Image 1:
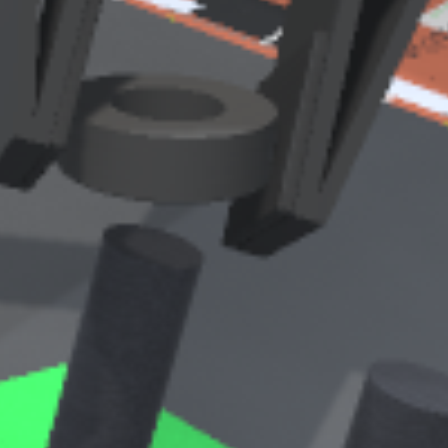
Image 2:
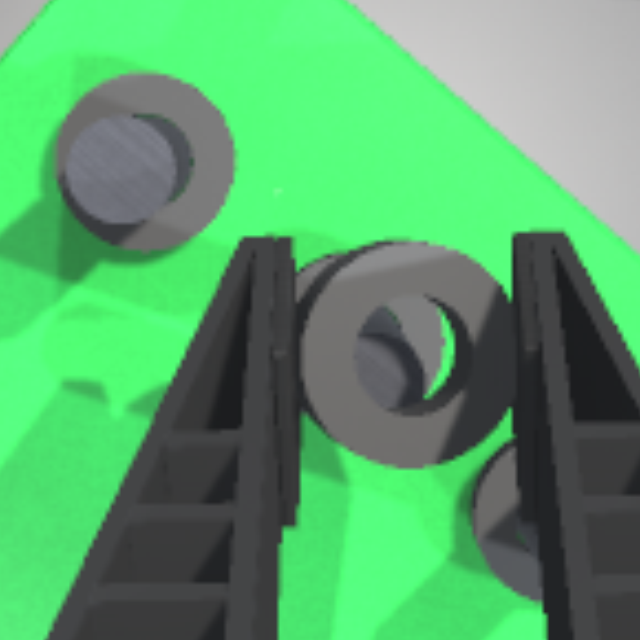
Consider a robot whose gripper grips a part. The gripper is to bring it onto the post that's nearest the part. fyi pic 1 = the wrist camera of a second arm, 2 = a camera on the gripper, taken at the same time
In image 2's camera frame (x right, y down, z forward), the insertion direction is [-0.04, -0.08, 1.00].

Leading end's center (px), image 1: (163, 168)
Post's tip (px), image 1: (153, 245)
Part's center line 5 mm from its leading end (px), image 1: (167, 110)
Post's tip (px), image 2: (373, 385)
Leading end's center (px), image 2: (396, 349)
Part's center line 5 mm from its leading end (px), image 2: (412, 355)
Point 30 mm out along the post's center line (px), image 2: (392, 434)
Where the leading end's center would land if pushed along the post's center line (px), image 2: (390, 339)
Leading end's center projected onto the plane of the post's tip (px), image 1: (138, 258)
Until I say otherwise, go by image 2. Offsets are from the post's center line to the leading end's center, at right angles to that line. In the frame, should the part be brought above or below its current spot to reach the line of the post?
Below
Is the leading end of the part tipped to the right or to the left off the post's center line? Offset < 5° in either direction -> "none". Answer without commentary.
Left
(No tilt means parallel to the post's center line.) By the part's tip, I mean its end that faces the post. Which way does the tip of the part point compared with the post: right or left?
Left
